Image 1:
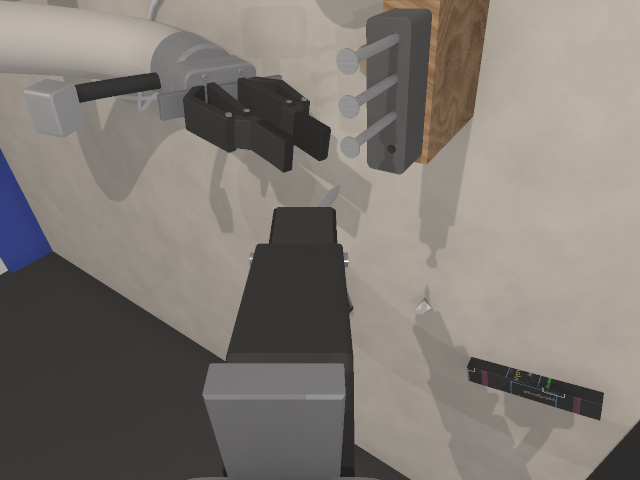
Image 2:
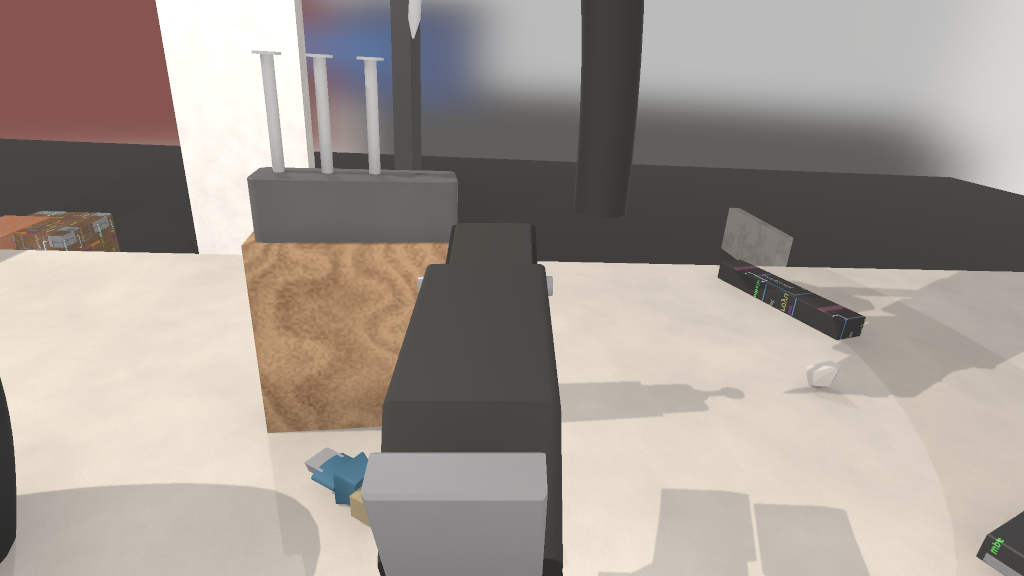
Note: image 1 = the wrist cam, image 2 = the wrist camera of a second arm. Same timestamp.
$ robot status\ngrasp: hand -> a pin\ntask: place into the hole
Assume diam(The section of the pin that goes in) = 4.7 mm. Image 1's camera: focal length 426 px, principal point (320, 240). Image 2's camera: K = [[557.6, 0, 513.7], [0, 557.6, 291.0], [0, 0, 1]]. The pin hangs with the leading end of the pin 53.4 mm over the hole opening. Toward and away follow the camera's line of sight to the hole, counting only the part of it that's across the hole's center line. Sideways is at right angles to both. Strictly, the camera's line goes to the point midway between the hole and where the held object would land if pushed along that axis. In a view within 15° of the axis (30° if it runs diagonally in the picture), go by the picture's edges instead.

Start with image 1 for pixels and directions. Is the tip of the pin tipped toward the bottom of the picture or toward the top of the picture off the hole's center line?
Up

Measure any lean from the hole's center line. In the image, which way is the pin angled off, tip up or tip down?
Tip up

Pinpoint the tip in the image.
(339, 185)

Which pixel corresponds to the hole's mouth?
(391, 149)

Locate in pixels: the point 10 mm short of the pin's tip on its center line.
(331, 196)

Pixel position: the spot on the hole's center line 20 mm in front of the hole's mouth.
(374, 163)

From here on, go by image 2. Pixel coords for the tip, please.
(413, 38)

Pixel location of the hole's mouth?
(420, 173)

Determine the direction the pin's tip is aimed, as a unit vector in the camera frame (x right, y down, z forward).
[-0.10, 0.97, 0.23]

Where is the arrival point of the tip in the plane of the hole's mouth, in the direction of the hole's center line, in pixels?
(414, 174)

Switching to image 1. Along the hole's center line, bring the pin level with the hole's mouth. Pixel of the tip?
(388, 144)

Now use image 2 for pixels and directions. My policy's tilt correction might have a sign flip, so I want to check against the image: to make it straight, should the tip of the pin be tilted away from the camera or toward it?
The tip should be tilted away from the camera.
